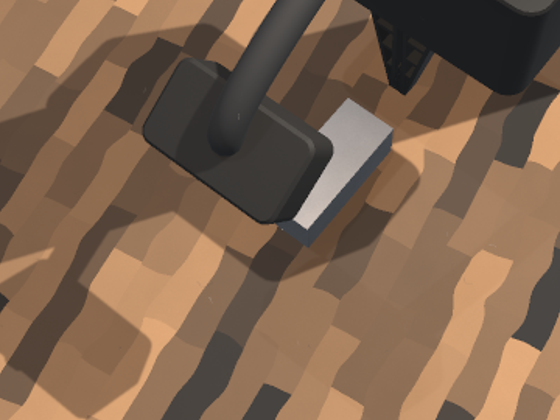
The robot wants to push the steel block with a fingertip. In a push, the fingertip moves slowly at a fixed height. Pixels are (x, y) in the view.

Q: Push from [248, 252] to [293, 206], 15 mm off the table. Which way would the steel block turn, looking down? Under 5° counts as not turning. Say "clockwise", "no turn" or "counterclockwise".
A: no turn
